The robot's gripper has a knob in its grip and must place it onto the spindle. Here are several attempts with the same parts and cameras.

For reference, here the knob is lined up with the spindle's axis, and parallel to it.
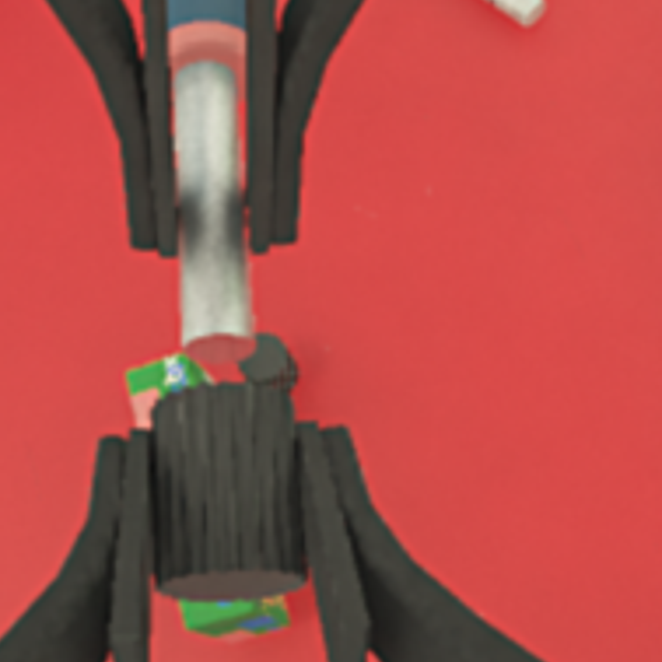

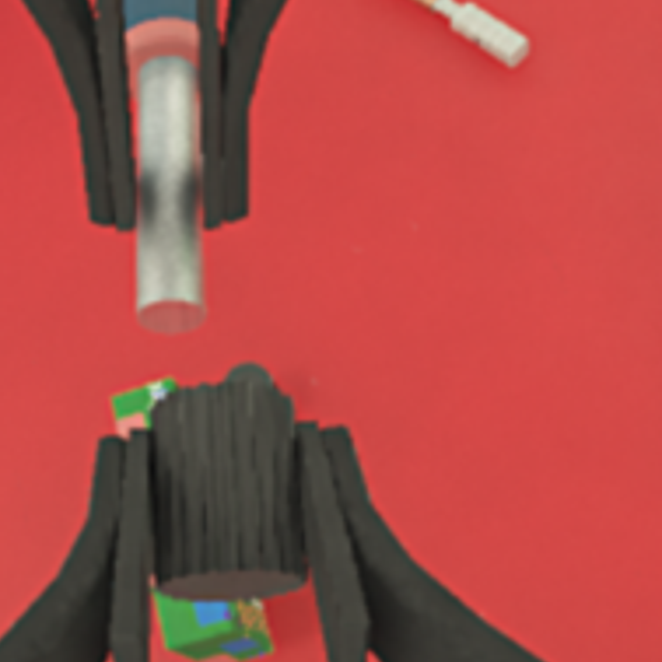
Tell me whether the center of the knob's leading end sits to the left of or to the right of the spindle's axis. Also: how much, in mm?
right, 6 mm
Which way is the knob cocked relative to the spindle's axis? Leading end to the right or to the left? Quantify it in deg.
left, 1°
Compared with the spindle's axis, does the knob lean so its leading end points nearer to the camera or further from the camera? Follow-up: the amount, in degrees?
nearer, 4°

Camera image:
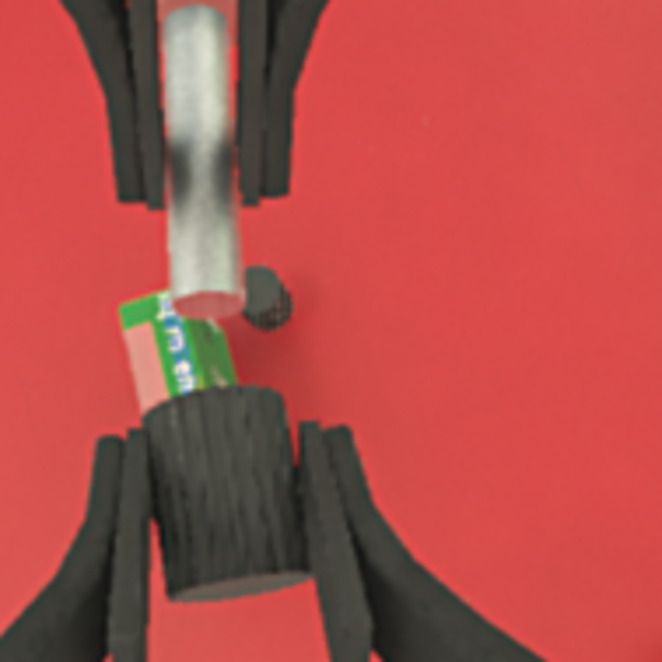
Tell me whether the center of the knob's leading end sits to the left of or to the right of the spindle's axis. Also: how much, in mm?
0 mm
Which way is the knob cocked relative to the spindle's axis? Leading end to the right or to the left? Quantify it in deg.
left, 6°
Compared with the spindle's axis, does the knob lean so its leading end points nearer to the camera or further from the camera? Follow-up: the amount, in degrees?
0°
